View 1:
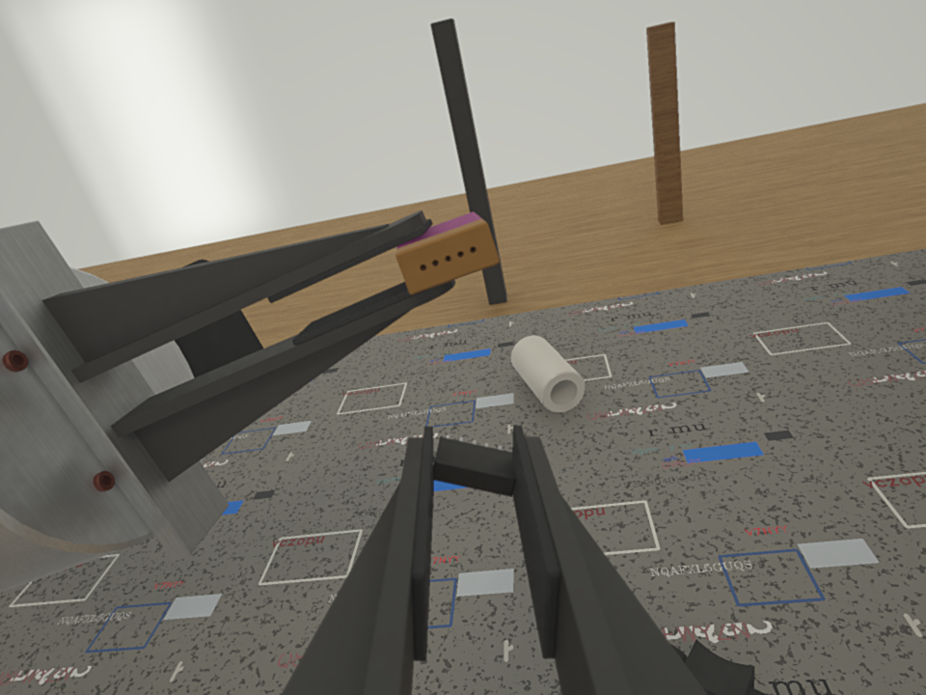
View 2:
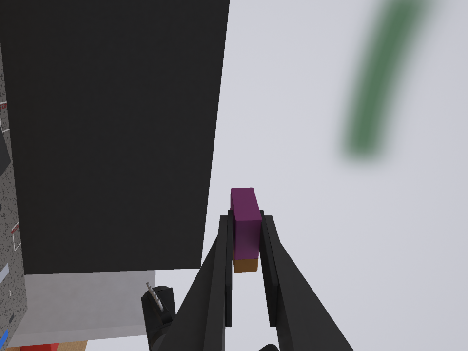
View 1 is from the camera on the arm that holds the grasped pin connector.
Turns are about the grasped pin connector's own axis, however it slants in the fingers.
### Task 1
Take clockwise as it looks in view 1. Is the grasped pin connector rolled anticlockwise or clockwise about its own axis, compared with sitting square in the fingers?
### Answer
Clockwise
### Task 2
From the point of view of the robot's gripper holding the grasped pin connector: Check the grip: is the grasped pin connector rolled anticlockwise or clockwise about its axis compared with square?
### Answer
Clockwise
